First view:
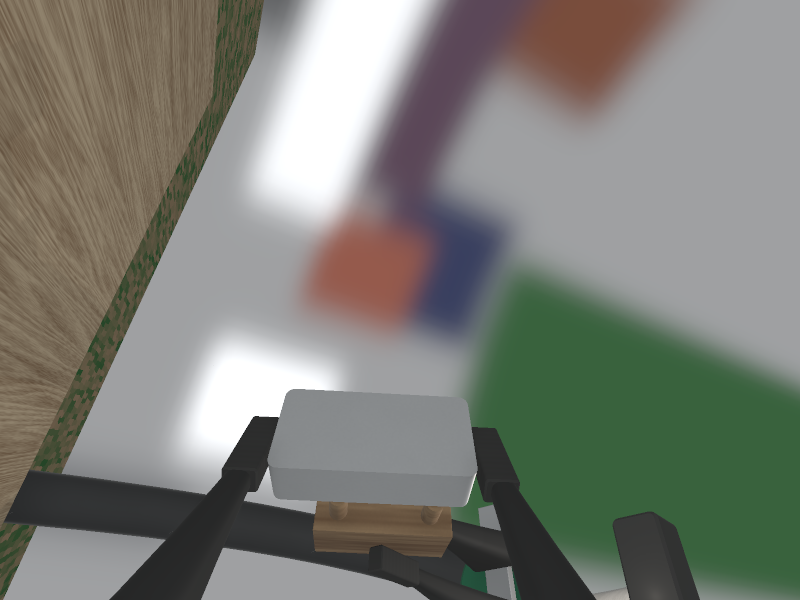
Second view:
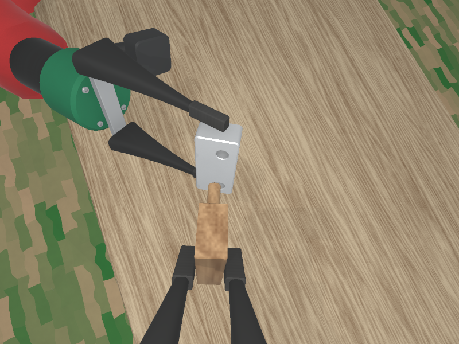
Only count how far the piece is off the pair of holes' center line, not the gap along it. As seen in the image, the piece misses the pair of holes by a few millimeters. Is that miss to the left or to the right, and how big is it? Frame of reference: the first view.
To the right, 7.3 mm
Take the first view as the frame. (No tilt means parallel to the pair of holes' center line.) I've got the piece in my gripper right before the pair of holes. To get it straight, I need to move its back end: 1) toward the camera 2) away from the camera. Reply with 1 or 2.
1
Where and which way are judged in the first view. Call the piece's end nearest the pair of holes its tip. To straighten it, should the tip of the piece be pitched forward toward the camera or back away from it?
The tip should be pitched back away from the camera.
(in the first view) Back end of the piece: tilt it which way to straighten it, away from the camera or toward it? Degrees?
Toward the camera, 8°
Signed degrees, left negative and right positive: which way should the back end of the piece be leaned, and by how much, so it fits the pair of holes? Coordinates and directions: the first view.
+2°
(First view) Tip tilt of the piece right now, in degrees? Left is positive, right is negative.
-2°
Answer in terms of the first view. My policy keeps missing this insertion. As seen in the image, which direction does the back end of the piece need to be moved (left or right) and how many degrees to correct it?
Right, 2 degrees
